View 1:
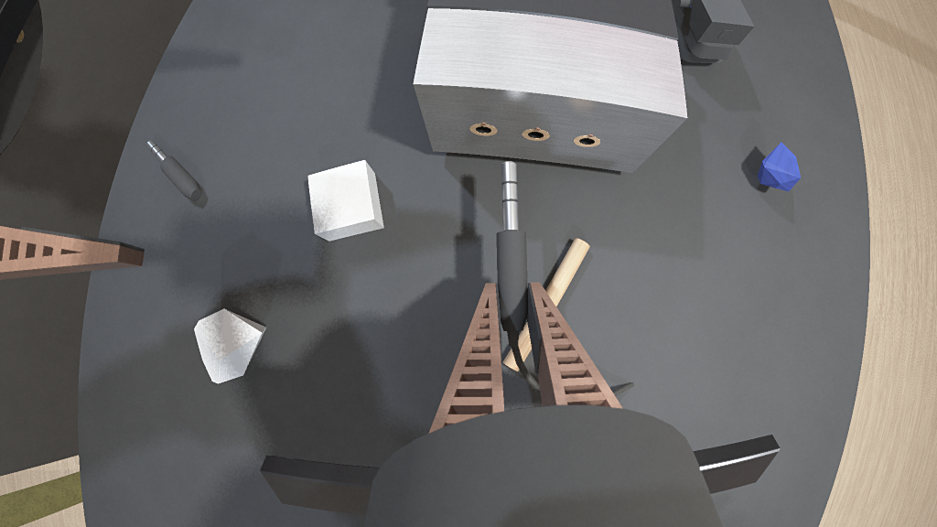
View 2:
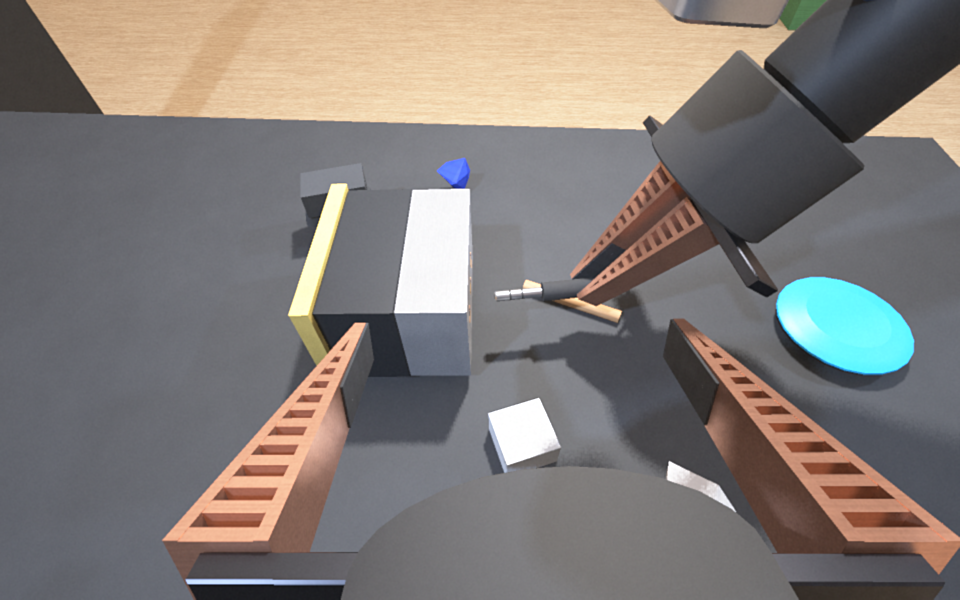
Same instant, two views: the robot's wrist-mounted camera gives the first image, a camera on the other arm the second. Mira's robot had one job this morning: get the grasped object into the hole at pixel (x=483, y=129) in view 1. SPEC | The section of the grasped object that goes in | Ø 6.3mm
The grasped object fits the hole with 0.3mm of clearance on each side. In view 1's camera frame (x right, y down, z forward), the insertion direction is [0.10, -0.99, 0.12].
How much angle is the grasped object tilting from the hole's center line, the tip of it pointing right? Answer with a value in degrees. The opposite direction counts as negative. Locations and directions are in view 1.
-6
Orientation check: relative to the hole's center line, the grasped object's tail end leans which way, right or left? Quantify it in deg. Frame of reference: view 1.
6° right
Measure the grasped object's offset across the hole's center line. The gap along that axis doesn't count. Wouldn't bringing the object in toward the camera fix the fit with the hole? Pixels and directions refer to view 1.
No
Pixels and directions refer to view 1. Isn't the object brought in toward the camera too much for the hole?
Yes
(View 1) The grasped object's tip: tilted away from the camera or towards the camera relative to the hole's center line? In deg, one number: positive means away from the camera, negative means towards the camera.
0
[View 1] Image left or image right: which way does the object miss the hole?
Image right
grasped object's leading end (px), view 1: (508,162)
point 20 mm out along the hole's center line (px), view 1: (479,172)
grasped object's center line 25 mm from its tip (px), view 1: (510,221)
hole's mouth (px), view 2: (469,314)
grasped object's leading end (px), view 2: (494,296)
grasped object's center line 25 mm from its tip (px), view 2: (534,292)
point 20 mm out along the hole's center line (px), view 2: (502,314)
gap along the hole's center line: 15.4 mm
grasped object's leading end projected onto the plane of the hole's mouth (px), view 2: (470,296)
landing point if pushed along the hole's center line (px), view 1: (511,129)
